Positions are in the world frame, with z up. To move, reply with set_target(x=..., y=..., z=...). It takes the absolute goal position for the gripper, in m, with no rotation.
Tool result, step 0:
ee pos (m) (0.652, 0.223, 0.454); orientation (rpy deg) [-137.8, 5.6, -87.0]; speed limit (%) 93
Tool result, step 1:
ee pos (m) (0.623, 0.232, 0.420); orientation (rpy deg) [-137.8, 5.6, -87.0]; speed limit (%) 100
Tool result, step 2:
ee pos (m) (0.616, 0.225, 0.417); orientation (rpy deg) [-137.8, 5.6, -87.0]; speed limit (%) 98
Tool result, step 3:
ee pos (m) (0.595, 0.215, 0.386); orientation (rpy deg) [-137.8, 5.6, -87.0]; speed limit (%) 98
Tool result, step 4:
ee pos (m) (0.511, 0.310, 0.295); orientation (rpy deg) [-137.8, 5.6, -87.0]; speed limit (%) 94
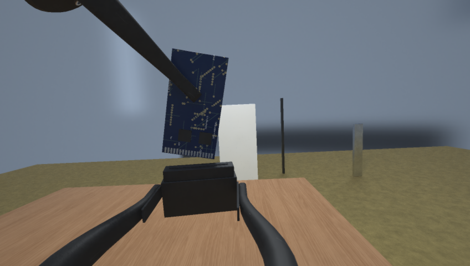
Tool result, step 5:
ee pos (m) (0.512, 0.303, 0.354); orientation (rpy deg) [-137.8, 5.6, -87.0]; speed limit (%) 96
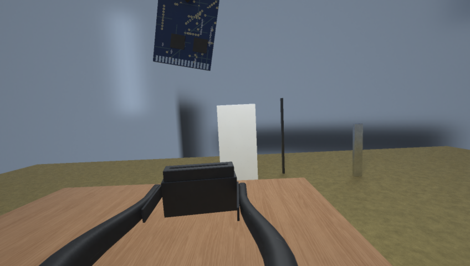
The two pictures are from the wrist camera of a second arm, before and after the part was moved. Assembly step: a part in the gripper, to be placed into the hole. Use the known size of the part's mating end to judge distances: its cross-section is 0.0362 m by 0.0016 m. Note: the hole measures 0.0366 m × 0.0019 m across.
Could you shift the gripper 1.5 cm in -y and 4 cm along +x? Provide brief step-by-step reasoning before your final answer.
Now at (0.512, 0.303, 0.354)
Move by (0.040, -0.015, 0.000)
x: 0.512 + 0.040 = 0.552
y: 0.303 - 0.015 = 0.288
z: 0.354 + 0.000 = 0.354
Answer: set_target(x=0.552, y=0.288, z=0.354)

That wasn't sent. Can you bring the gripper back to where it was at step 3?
set_target(x=0.595, y=0.215, z=0.386)
